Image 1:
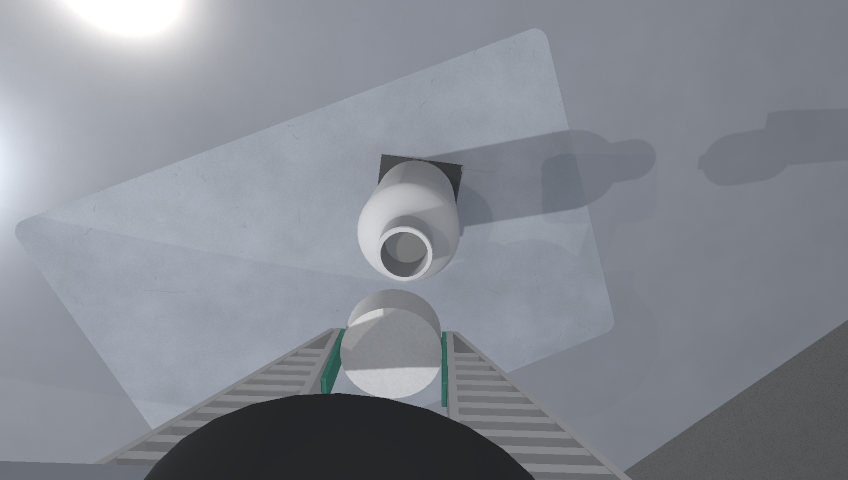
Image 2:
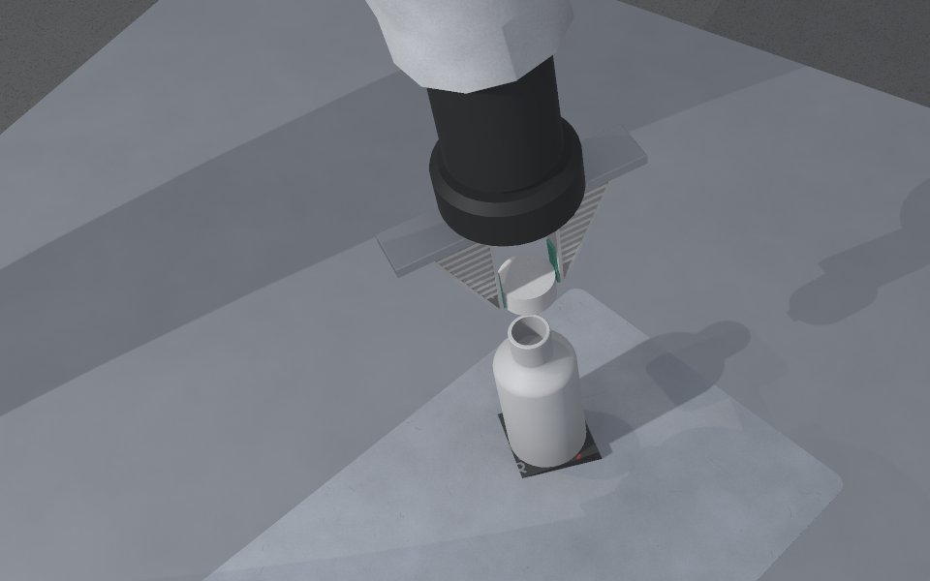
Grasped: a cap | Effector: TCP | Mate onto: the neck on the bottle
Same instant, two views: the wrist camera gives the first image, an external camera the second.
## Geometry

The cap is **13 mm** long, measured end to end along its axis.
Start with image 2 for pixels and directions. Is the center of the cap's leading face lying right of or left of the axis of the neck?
Right
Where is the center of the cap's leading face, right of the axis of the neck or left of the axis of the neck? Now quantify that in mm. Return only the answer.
Right, 2.9 mm
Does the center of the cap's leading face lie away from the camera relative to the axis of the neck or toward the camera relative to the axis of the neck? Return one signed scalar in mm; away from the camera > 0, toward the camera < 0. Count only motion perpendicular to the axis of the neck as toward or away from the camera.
-9.3
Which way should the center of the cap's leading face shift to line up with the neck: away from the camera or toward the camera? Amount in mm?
Away, 9.3 mm
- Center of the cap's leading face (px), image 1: (394, 331)
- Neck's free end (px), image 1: (404, 254)
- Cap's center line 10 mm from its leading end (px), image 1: (391, 348)
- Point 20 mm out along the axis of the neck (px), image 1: (400, 273)
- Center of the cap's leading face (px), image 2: (528, 292)
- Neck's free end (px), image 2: (528, 330)
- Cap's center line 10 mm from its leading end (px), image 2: (526, 280)
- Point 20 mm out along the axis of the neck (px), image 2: (524, 308)
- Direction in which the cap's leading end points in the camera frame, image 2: [0.12, 0.61, 0.78]
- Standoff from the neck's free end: 44.1 mm
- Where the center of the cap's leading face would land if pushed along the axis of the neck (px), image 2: (537, 344)
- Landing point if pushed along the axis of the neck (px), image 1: (403, 278)
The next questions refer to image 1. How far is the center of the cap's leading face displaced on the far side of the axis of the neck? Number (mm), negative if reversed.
9.7
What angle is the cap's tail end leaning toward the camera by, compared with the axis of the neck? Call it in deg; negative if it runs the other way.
0
